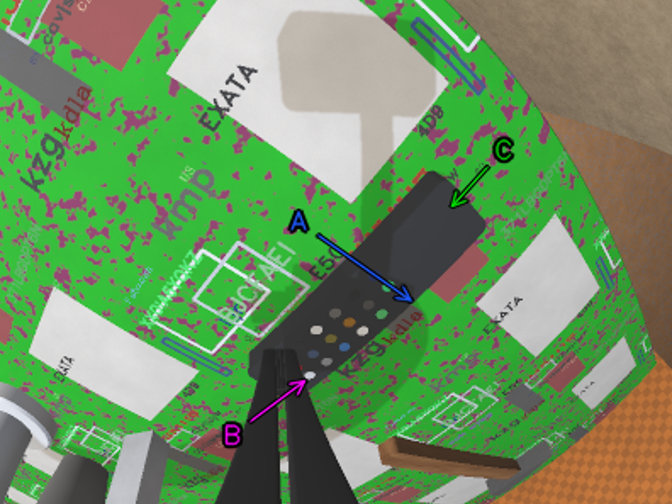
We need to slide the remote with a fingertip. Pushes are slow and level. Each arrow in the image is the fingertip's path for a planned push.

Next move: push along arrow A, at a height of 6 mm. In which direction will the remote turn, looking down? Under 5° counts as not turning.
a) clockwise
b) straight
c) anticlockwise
a
